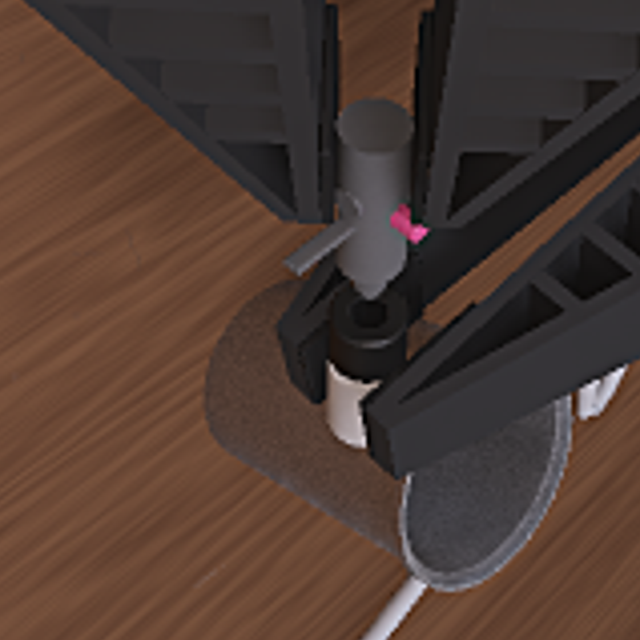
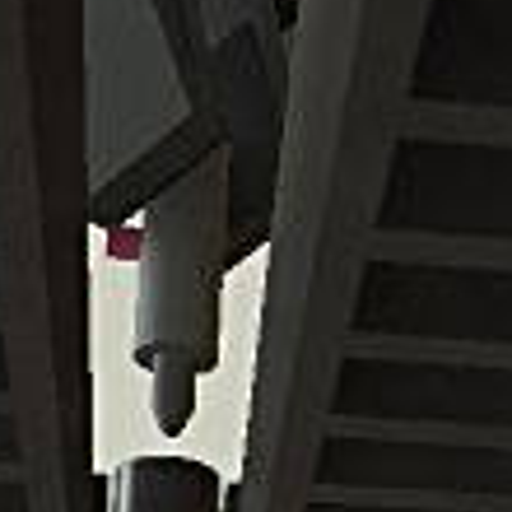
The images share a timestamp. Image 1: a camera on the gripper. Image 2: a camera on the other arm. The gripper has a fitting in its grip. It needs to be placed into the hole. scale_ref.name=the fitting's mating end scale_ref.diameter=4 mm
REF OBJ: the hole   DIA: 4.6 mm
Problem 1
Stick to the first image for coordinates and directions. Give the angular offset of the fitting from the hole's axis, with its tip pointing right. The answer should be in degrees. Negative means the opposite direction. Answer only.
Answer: 0
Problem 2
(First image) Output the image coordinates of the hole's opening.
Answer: (368, 311)
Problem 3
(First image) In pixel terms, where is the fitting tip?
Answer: (369, 293)
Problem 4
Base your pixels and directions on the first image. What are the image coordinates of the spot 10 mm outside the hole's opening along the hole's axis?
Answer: (370, 261)
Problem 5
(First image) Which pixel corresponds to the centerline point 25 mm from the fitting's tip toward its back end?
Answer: (374, 152)
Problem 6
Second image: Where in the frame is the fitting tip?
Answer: (171, 433)
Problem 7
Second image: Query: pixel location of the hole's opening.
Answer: (168, 472)
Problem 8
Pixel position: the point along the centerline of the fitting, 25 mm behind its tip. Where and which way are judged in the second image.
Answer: (186, 181)
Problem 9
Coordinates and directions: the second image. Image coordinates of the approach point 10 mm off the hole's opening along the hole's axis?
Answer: (175, 368)
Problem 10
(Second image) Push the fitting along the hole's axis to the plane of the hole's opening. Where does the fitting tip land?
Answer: (168, 472)
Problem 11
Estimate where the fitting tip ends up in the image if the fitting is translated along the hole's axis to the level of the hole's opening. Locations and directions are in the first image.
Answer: (368, 311)
